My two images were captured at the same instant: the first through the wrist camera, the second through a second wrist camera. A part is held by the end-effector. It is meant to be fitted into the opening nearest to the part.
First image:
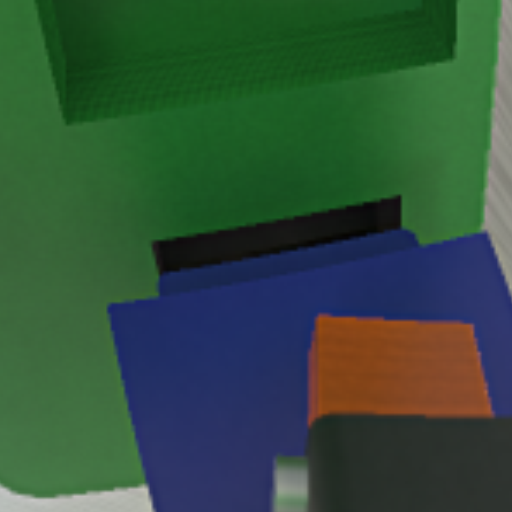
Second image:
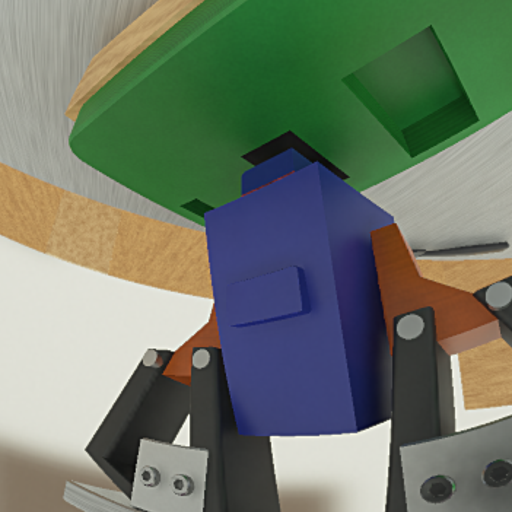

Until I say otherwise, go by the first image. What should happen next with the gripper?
It's lined up and straight, so push it straight in.
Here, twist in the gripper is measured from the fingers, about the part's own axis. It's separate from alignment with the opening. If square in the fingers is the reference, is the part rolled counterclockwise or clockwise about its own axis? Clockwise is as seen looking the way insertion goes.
counterclockwise
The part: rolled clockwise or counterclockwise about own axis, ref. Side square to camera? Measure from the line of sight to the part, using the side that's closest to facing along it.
clockwise
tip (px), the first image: (290, 295)
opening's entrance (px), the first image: (283, 266)
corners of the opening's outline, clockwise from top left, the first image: (150, 241), (401, 194), (399, 284), (172, 329)
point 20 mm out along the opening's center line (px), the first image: (322, 400)
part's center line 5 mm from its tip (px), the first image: (299, 327)
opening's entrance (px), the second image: (298, 168)
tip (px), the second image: (300, 182)
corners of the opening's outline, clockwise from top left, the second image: (240, 156), (290, 130), (350, 177), (305, 197)
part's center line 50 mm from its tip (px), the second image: (328, 374)
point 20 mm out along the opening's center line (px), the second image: (307, 234)
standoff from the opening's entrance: 5 mm
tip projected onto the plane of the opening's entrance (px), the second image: (298, 168)
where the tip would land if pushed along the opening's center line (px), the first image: (282, 266)
